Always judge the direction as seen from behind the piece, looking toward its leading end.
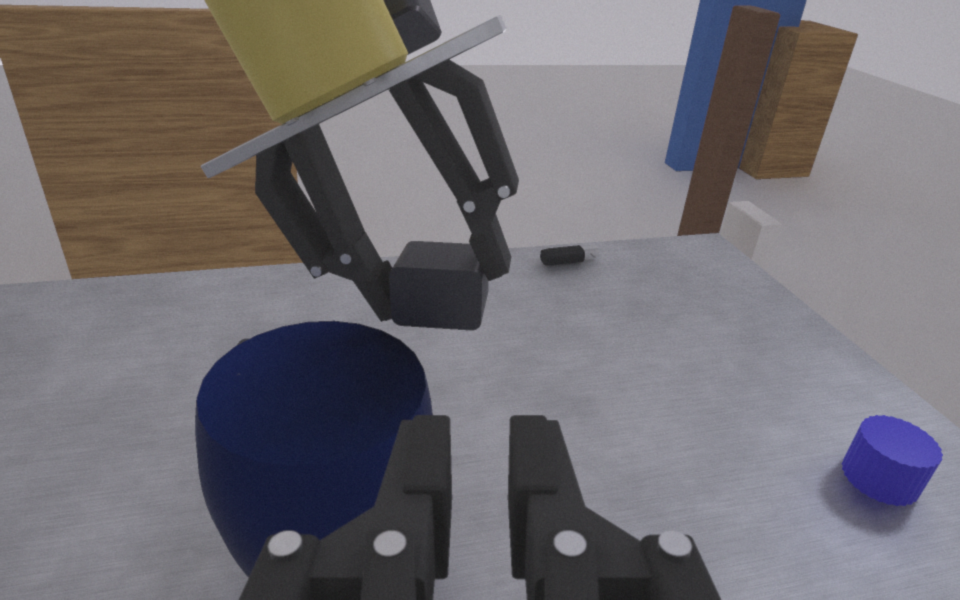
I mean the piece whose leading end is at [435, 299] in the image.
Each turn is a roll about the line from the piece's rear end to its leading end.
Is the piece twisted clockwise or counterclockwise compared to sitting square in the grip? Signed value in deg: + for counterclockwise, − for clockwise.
26
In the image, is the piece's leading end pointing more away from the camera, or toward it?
toward
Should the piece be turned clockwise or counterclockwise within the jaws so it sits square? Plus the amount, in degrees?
clockwise, 26 degrees
